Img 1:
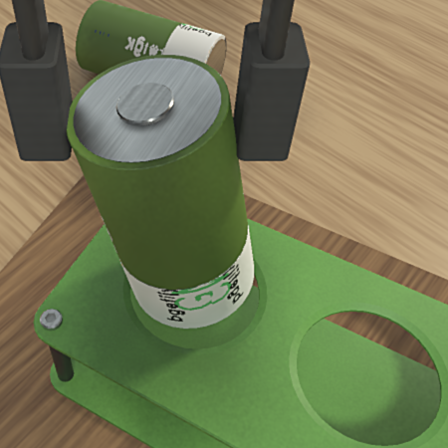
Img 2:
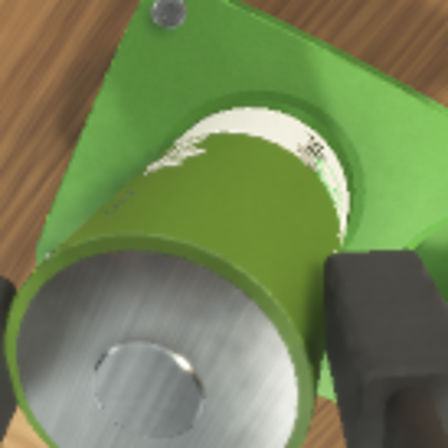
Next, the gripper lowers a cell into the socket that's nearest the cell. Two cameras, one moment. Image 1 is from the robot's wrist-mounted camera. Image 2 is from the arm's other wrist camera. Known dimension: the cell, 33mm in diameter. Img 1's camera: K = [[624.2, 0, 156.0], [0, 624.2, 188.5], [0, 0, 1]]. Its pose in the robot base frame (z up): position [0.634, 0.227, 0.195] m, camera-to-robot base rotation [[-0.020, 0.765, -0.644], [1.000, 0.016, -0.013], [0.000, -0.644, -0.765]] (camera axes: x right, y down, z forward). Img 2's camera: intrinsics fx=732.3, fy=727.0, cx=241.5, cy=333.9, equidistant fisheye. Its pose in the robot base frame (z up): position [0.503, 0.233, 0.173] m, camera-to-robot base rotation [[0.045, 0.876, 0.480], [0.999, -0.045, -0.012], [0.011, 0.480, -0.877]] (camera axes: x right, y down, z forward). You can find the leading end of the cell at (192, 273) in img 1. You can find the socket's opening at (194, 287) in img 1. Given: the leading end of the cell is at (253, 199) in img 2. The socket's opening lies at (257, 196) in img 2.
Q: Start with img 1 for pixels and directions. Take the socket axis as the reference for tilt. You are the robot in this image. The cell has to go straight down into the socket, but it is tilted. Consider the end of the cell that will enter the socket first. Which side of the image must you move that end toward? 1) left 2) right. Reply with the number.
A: 1

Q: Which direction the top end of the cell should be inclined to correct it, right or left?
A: It should be inclined to the right.

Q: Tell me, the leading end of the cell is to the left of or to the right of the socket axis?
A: Left

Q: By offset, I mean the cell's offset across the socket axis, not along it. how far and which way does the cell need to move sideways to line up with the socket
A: 1.0 mm right

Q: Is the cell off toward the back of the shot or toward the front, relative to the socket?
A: Toward the back

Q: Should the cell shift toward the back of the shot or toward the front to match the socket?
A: Toward the front

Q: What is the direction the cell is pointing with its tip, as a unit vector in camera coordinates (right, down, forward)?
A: [0.19, 0.64, 0.74]

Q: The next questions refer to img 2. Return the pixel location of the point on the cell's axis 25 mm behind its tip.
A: (223, 253)

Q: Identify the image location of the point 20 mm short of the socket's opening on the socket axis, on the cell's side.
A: (261, 235)

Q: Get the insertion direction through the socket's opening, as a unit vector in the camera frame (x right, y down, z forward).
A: [-0.01, -0.48, 0.88]

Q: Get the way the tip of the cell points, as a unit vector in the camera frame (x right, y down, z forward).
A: [0.18, -0.47, 0.86]

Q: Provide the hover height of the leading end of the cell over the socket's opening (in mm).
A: 5.3

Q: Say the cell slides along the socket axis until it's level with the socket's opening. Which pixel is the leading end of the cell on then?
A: (252, 190)

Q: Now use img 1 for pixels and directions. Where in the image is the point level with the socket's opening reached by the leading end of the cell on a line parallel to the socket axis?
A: (191, 283)
